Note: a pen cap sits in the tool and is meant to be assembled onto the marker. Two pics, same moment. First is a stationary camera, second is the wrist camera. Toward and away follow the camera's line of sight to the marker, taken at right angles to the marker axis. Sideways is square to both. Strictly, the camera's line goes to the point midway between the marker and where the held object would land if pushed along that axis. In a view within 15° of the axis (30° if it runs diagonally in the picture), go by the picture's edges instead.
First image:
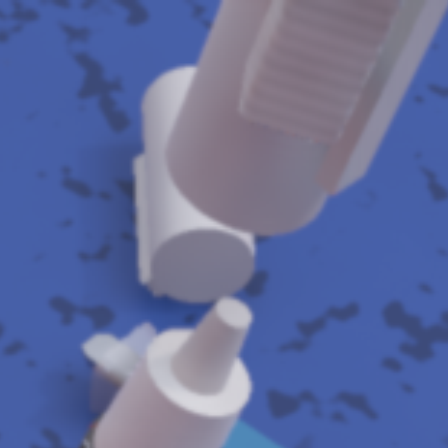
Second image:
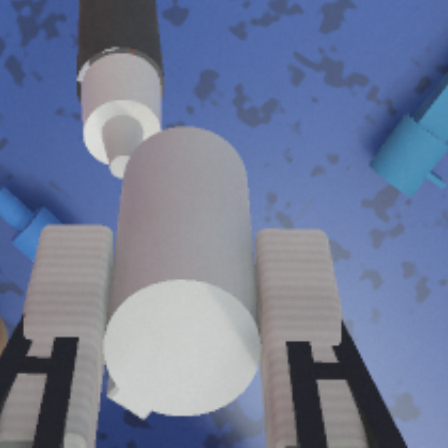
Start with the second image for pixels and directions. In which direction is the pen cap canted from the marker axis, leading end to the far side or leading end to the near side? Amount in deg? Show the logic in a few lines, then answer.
Leading end at [185, 182]
30 mm back along its center line: [183, 305]
If it were straight, that would be at [202, 324]
The difference has a component of 20.3 px to the near side
At about 6.89 px/mm, that's 20.3 / 6.89 = 2.9 mm
Its tail end leans asin(2.9 / 30) = 6° that way, so its leading end points to the far side
Answer: far side, 6°
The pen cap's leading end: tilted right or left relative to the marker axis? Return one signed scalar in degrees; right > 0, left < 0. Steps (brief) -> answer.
Leading end at [185, 182]
30 mm back along its center line: [183, 305]
If it were straight, that would be at [202, 324]
The difference has a component of 17.7 px left
At about 8.48 px/mm, that's 17.7 / 8.48 = 2.1 mm
Its tail end leans asin(2.1 / 30) = 4° that way, so its leading end points right
Answer: +4
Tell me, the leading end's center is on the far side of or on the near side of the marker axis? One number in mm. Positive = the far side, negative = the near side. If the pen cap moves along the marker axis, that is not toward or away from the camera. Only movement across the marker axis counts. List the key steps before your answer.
The second image: leading end at [185, 182], marker at [123, 167]
The first image: leading end at [245, 172], marker at [233, 312]
Let g be the gap along the axis, d the offset away from the second image's camera, and s the offset to the right in the second image
s ≈ 8.7 mm
In the second image it looks 2.5 mm out along the axis: 0.54 g + 0.84 d - 0.04 s = 2.5
In the first image it looks 12.8 mm out along the axis: 0.77 g + 0.22 d + 0.6 s = 12.8
Solving: g = 10.9 mm, d = -3.6 mm
Answer: -3.6
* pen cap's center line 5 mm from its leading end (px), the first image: [260, 138]
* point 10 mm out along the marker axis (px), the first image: [272, 246]
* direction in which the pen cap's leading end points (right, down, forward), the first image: [-0.23, 0.50, 0.84]
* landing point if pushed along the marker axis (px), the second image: [180, 141]
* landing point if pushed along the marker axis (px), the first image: [204, 245]
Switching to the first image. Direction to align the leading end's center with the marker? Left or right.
right
